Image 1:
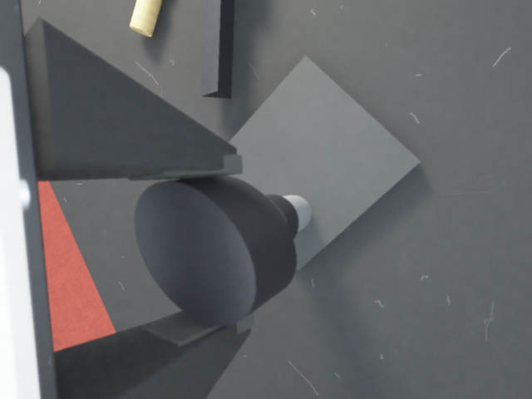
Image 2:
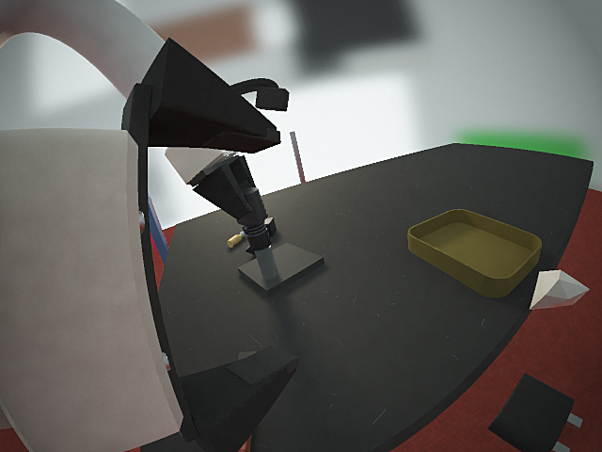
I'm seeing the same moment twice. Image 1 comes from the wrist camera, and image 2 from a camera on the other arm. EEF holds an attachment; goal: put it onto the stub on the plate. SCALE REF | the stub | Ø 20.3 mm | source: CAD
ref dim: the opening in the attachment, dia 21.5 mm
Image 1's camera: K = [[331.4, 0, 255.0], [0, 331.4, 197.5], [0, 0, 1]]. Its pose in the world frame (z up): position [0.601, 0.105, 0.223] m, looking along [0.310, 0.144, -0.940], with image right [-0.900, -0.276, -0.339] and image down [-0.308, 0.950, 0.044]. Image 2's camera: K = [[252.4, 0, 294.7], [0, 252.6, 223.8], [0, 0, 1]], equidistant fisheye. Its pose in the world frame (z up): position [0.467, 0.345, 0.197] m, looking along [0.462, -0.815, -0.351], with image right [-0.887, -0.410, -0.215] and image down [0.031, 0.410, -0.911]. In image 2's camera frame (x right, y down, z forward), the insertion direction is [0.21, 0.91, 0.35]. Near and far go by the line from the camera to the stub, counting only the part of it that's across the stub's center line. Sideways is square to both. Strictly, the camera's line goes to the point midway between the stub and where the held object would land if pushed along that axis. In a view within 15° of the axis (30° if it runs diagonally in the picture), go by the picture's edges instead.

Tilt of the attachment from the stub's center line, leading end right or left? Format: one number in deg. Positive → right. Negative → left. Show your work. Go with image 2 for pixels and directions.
Leading end at (261, 245)
50 mm back along its center line: (247, 205)
If it were straight, that would be at (249, 205)
The difference has a component of 1.7 px left
At about 0.91 px/mm, that's 1.7 / 0.91 = 1.9 mm
Its rear end leans asin(1.9 / 50) = 2° that way, so its leading end points right
Final answer: +2
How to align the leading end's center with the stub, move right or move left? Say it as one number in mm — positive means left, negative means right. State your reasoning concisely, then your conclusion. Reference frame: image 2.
Leading end at (261, 245), stub at (262, 248)
Gap along the axis ≈ 3.4 mm
Pushed straight on, it lands at (262, 248)
Its miss has a component of 0.3 px left
Scale that way ≈ 0.85 px/mm
Offset = 0.3 / 0.85 = 0.4 mm
Final answer: -0.4
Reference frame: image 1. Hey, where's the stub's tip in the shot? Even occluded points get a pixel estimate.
(274, 220)
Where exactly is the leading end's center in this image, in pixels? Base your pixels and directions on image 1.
(272, 221)
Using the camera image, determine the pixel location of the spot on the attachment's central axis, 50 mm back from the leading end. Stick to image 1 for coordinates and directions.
(219, 241)
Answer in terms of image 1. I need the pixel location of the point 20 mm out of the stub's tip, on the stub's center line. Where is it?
(260, 225)
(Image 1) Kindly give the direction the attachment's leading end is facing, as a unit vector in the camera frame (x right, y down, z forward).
[0.37, -0.05, 0.93]
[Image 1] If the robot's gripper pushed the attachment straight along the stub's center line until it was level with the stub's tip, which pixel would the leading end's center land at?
(274, 221)
